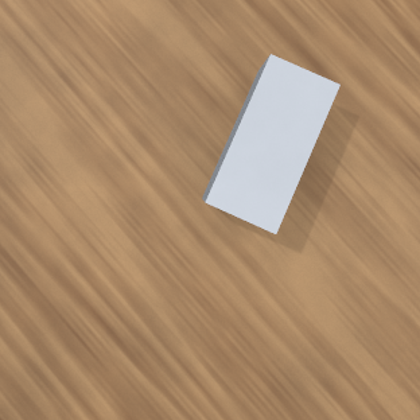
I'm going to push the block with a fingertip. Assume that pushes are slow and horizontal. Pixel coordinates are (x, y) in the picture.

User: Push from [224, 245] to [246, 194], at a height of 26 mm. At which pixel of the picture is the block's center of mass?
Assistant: [266, 145]

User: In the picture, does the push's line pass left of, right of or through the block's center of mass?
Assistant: Through it

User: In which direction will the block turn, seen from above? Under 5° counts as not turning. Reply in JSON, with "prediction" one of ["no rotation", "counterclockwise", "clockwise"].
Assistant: {"prediction": "no rotation"}
